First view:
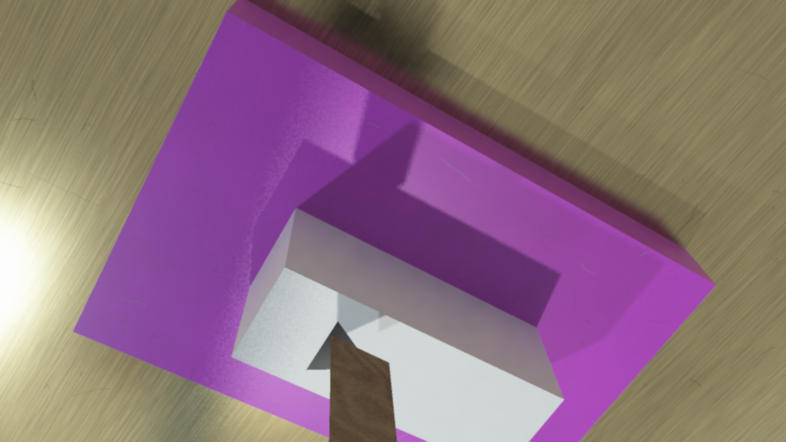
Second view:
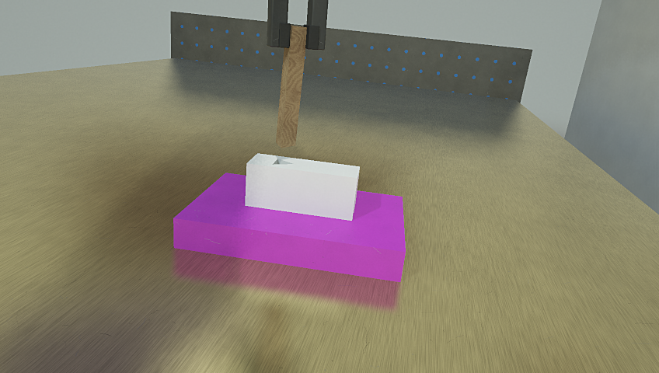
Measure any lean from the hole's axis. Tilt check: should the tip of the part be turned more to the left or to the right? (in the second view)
right
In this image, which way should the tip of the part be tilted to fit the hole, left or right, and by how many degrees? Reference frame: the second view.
Right, 2 degrees
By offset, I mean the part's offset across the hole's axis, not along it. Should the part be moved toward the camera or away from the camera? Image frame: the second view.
toward the camera
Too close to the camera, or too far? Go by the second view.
Too far.
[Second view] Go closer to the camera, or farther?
Closer.
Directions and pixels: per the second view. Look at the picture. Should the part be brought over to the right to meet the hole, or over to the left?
left
